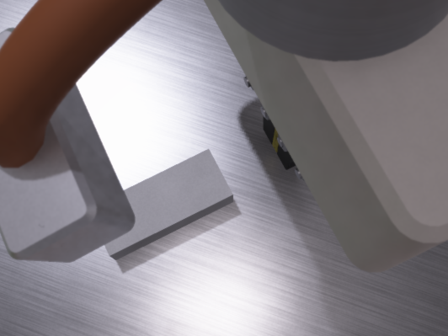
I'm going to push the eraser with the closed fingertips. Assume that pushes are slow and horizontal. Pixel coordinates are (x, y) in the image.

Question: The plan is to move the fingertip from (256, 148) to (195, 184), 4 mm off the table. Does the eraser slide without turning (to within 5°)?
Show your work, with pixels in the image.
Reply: In the image, it goes mostly left.
The center of mass is at (161, 204).
The push's line passes through the center of mass.
Pushing left, through the center of mass, slides it with almost no turn.
Answer: Yes.
